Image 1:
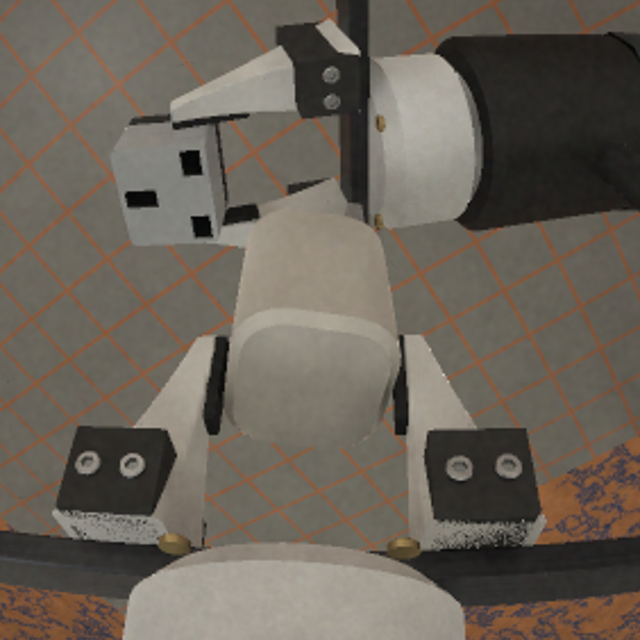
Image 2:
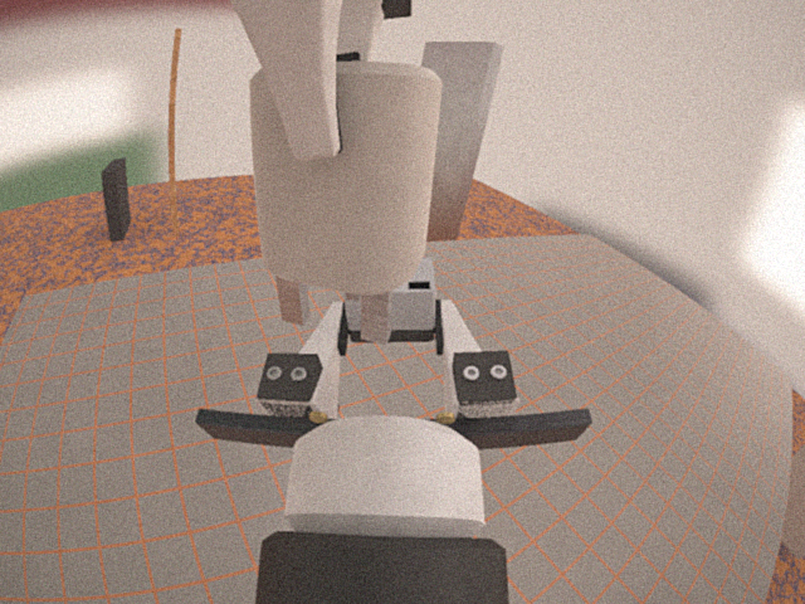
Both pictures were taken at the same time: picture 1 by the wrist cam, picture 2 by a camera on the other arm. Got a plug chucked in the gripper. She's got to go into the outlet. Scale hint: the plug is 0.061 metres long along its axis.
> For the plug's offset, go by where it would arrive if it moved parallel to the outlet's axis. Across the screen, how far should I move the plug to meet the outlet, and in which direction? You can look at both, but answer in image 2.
15 mm to the right
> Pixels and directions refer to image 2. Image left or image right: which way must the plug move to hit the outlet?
Image right
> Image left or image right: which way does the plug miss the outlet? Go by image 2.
Image left
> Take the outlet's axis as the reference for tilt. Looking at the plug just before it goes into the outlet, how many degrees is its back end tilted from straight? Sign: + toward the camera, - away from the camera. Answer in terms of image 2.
+2°
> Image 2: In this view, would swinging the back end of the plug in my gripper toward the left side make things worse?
No
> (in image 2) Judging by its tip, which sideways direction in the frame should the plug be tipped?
Right
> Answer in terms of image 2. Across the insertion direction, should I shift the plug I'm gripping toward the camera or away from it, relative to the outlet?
I should shift it away from the camera.
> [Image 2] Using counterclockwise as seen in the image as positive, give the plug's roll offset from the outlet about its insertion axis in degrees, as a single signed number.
-13
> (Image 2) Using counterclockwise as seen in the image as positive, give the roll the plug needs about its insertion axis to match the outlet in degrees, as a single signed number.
13
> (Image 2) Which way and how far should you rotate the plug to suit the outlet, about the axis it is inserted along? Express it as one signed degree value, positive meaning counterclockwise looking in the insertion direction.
+13°
